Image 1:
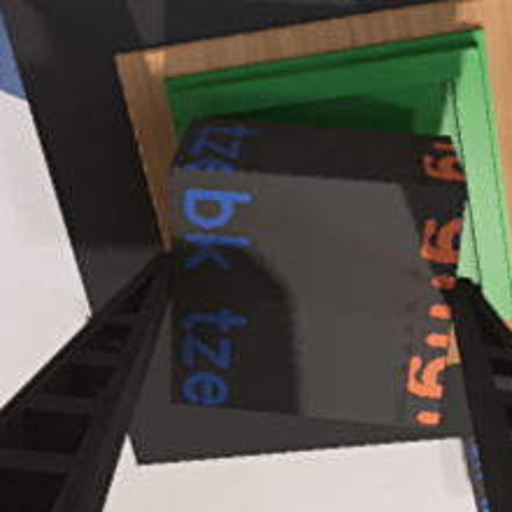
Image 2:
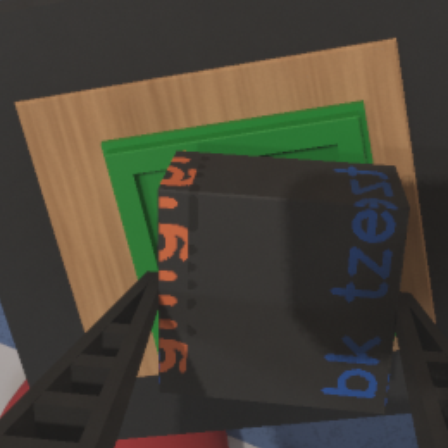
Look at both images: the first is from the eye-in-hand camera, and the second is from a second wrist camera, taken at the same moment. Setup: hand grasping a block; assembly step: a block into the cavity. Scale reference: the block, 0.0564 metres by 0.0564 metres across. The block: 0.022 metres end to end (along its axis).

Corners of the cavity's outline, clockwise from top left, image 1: (203, 116), (452, 79), (484, 299), (253, 324)
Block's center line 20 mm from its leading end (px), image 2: (276, 300)
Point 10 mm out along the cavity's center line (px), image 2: (250, 272)
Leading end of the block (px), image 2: (279, 253)
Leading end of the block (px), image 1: (313, 238)
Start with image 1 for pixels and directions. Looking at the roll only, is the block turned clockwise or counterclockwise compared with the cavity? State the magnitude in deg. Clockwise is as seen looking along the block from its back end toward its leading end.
Clockwise, 13°
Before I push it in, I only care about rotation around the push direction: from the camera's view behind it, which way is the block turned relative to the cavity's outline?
Clockwise
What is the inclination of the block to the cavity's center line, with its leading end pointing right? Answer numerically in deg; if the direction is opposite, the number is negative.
0
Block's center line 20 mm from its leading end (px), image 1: (310, 295)
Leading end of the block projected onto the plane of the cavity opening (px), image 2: (279, 240)
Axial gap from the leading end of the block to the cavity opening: 6 mm
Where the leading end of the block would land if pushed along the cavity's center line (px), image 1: (314, 222)
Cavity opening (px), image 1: (346, 209)
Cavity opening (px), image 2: (252, 251)
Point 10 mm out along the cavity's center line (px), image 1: (347, 234)
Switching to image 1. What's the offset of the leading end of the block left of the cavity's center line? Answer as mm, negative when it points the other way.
8
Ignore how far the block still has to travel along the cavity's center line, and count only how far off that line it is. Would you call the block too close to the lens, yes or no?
No
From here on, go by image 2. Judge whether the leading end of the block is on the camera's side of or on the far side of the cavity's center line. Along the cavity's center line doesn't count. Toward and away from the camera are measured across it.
Camera's side
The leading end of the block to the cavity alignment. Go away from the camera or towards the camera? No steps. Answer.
Away
